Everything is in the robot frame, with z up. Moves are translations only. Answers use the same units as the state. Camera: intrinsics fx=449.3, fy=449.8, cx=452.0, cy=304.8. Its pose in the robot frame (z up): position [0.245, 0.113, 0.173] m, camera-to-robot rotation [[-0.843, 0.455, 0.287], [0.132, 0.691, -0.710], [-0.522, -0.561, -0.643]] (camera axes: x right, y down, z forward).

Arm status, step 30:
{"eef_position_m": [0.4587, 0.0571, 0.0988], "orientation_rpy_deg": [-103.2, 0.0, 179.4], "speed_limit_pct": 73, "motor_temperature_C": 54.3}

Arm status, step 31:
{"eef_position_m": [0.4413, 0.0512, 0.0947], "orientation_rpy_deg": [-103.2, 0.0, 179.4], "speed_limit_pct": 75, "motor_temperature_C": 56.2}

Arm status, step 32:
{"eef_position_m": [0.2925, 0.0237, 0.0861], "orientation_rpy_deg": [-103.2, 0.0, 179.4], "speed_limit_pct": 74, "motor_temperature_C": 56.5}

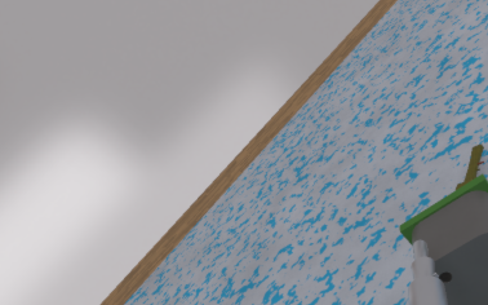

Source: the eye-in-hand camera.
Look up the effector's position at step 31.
[0.4413, 0.0512, 0.0947]
